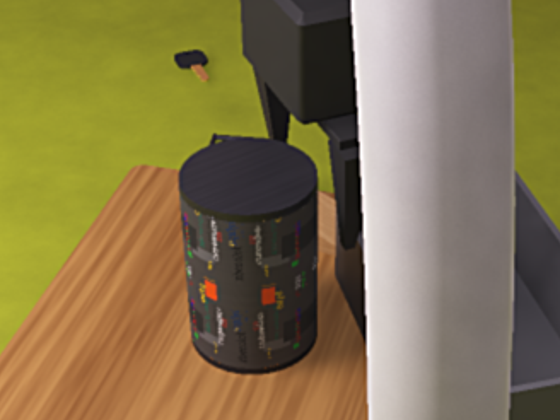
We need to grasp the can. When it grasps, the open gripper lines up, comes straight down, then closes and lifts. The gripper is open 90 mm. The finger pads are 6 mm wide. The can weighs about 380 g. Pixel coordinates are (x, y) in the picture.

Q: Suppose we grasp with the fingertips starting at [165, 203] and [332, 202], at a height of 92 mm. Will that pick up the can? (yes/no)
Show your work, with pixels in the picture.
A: Way in: clear.
The fingers overlap it by 18 mm from their tips.
Width at the pads: 73 mm
Once gripped, the pads press on it head-on.
Weight: about 380 g
Center of mass: [251, 257], 1 mm horizontally from the middle of where it's gripped
The pads can hold that.
Answer: yes
